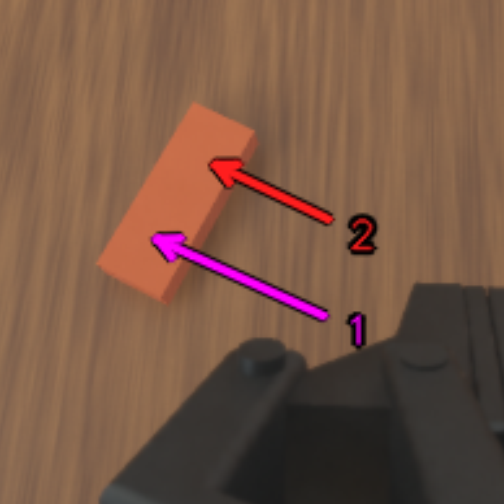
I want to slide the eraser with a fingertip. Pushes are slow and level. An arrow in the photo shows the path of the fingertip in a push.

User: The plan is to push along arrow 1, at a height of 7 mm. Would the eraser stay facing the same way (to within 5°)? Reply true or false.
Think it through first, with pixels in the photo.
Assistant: The push goes from (324, 315) to (157, 239).
In the photo, it goes mostly left.
The center of mass is at (181, 200).
The push's line passes below the center of mass.
Pushing left, below the center of mass, turns it clockwise.
Answer: false
